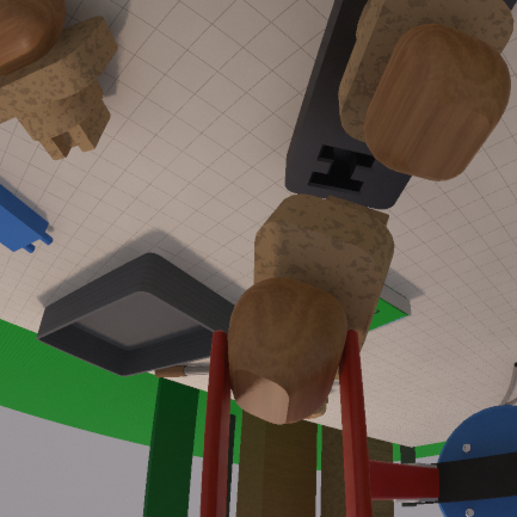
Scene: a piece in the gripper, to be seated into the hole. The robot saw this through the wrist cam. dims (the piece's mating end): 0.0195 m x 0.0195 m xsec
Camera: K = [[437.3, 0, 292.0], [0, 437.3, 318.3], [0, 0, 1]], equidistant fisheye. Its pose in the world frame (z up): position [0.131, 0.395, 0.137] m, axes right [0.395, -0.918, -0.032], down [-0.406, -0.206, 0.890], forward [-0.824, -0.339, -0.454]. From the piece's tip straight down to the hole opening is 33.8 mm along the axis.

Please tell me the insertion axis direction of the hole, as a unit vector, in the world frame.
[0.00, 0.00, -1.00]
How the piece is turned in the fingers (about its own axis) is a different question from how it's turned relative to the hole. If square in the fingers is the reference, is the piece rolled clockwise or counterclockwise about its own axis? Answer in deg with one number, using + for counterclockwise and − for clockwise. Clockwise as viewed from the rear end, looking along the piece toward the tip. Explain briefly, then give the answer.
Across its tip, its midline runs from (327, 218) to (382, 237)
Square in the fingers, that would run from (327, 220) to (382, 236)
So it's rolled about 4° clockwise
Final answer: -4
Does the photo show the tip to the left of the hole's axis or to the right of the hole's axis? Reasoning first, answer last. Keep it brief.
Tip at (354, 228), hole at (342, 171)
Gap along the axis ≈ 33.8 mm
Pushed straight in, it lands at (349, 157)
Its miss has a component of 7.8 px right
Scale that way ≈ 2.69 px/mm
Offset = 7.8 / 2.69 = 2.9 mm
Final answer: Right
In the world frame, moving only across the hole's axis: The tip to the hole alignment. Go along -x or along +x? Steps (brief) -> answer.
Move right ≈ -2.9 mm, along [0.52, -0.85, 0.00]
Move to the far side ≈ 7.2 mm, along [-0.85, -0.52, 0.00]
x: -2.9 × 0.52 + 7.2 × -0.85 = -7.6 mm
Final answer: -x
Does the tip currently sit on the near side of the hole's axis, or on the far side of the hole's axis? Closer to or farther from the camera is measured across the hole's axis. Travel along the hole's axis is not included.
Near side
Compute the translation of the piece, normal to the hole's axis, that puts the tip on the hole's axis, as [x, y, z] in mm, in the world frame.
[-7.6, -1.3, 0.0]
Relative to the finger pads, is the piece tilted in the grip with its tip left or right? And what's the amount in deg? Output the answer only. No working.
24° right
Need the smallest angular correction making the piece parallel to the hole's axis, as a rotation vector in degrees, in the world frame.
[25, -3, 0]
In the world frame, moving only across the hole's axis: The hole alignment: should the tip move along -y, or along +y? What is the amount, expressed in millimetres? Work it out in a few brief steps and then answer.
Move right ≈ -2.9 mm, along [0.52, -0.85, 0.00]
Move to the far side ≈ 7.2 mm, along [-0.85, -0.52, 0.00]
y: -2.9 × -0.85 + 7.2 × -0.52 = -1.3 mm
Final answer: 1.3 mm -y
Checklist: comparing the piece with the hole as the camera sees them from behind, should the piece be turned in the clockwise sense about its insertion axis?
Yes
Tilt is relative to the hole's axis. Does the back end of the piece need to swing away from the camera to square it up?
Yes
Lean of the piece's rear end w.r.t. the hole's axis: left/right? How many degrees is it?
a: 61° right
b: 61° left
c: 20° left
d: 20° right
c
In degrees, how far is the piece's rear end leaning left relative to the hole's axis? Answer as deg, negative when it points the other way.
20
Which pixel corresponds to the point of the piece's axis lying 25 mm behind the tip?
(327, 277)
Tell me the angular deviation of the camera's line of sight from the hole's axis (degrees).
44
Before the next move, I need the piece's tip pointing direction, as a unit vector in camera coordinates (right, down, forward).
[0.40, -0.69, 0.60]
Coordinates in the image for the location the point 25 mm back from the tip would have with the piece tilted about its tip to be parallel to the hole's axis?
(358, 296)
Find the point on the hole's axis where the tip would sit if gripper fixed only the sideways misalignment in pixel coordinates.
(346, 242)
